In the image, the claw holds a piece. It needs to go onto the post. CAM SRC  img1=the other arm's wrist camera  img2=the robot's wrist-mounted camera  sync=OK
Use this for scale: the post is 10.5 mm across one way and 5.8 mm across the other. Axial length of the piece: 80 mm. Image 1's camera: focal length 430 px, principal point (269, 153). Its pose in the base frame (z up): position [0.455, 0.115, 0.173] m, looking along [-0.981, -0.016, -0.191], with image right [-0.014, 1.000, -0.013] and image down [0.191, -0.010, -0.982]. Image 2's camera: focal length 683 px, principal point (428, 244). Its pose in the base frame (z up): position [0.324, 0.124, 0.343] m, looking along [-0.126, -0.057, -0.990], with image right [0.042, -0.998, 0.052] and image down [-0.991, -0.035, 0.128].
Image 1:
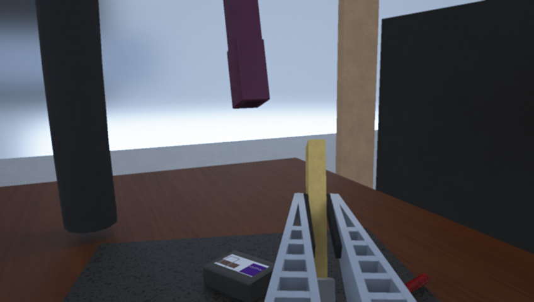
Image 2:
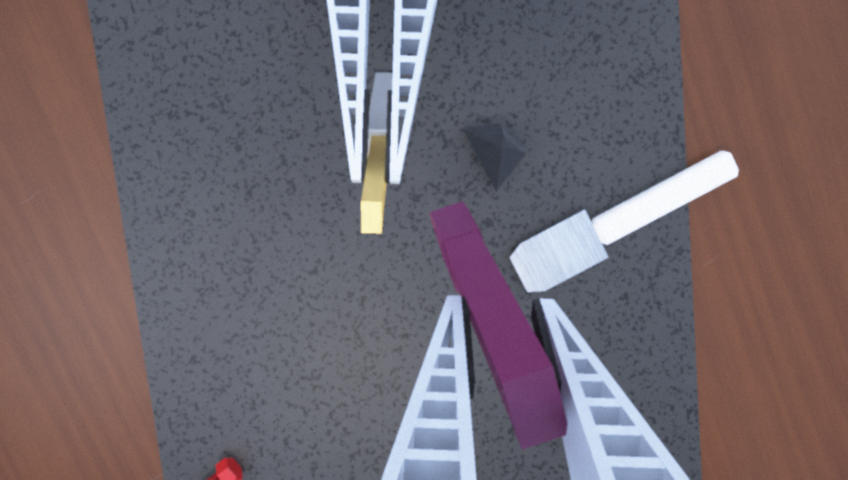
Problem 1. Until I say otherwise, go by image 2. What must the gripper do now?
Tilt the piece's rear end 7.1° left and 10.8° away from the camera, pivoting on its leading end. Turn it 18.0° clockwise, as seen from its rear end. Move the piece 22.9 mm left and 4.4 mm away from the camera. Then slide it straight on.
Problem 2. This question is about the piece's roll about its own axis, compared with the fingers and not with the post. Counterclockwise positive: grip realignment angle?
-18.6°
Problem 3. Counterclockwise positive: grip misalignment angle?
+18.6°
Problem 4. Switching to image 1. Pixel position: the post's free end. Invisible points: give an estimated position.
(315, 143)
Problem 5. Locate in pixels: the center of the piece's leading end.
(250, 104)
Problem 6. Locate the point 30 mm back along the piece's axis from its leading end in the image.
(242, 21)
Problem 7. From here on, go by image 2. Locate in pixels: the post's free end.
(371, 217)
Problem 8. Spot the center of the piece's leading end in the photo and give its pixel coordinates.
(453, 230)
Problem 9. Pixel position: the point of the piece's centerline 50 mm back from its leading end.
(495, 320)
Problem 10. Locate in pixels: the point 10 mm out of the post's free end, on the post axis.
(369, 236)
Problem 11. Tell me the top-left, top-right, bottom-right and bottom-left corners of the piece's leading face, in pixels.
(428, 211), (463, 200), (477, 248), (443, 259)
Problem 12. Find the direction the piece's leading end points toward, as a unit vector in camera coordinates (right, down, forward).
[-0.14, -0.38, 0.91]
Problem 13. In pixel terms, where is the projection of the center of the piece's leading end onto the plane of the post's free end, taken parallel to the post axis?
(451, 206)
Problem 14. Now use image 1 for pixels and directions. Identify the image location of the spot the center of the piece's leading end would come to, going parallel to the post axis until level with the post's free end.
(249, 138)
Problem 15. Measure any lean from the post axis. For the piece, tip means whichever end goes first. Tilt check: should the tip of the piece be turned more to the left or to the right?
left
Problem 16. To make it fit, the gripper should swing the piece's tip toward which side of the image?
Left
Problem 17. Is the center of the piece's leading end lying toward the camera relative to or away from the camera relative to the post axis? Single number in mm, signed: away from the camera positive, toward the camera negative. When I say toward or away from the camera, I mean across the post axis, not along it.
-5.1
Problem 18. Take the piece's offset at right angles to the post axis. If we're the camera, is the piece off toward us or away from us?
toward us
